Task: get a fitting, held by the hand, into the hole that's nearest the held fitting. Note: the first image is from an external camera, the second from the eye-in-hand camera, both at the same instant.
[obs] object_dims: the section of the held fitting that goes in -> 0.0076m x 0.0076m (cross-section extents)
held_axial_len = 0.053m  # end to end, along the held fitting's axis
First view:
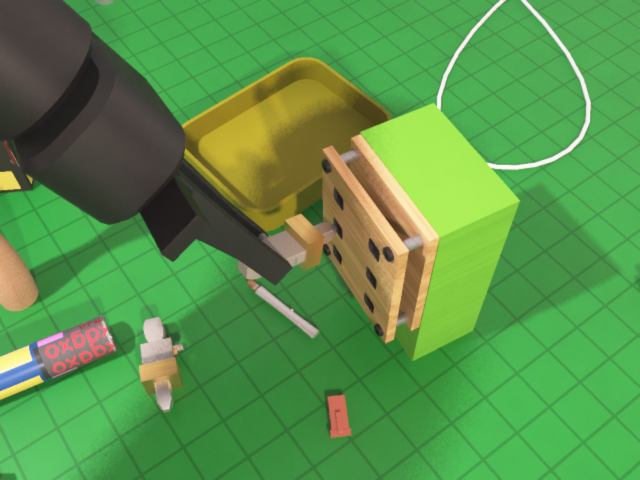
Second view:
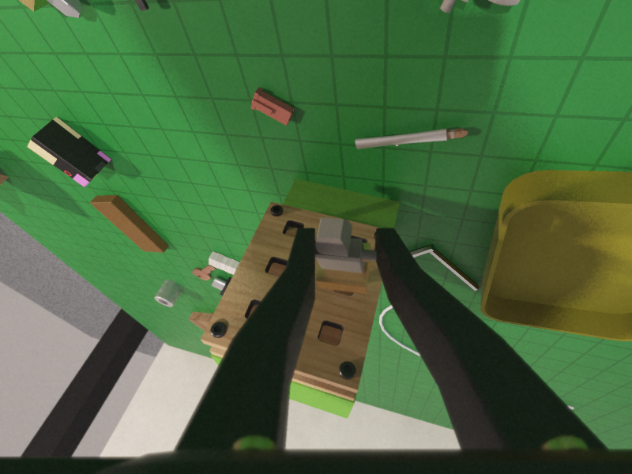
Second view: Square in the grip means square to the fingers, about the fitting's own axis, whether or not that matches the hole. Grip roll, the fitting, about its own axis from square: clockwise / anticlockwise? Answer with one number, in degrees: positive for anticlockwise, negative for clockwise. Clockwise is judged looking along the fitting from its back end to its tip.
-11
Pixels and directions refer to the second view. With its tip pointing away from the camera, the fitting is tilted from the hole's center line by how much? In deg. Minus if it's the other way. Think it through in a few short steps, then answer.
Tip at (350, 281)
50 mm back along its center line: (332, 232)
If it were straight, that would be at (363, 208)
The difference has a component of 24.6 px nearer to the camera
At about 2.43 px/mm, that's 24.6 / 2.43 = 10.1 mm
Its back end leans asin(10.1 / 50) = 12° that way, so its tip points further from the camera
=> +12
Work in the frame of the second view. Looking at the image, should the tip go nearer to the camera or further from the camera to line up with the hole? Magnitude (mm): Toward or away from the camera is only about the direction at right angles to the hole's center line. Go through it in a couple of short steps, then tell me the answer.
The second view: tip at (350, 281), hole at (344, 285)
The first view: tip at (334, 228), hole at (337, 228)
Let g be the gap along the axis, d the offset away from the second view's camera, and s the offset to the right in the second view
s ≈ 2.4 mm
In the second view it looks 1.9 mm out along the axis: 0.47 g + 0.88 d - 0.01 s = 1.9
In the first view it looks 1.5 mm out along the axis: 0.96 g + 0.23 d + 0.18 s = 1.5
Solving: g = 0.7 mm, d = 1.8 mm
=> 1.8 mm nearer
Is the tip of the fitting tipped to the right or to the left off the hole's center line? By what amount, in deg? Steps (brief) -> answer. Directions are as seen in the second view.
Tip at (350, 281)
50 mm back along its center line: (332, 232)
If it were straight, that would be at (363, 208)
The difference has a component of 26.5 px to the left
At about 3.11 px/mm, that's 26.5 / 3.11 = 8.5 mm
Its back end leans asin(8.5 / 50) = 10° that way, so its tip points to the right
=> 10 deg right
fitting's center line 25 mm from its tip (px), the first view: (292, 246)
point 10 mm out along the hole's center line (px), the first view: (319, 236)
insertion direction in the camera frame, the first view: [0.88, -0.39, 0.27]
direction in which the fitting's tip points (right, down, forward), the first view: [0.78, -0.35, 0.51]
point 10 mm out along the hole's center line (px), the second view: (346, 273)
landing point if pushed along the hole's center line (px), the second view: (350, 282)
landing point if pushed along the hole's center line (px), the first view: (335, 227)
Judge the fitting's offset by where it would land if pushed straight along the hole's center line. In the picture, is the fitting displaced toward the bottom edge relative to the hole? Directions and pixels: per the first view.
No
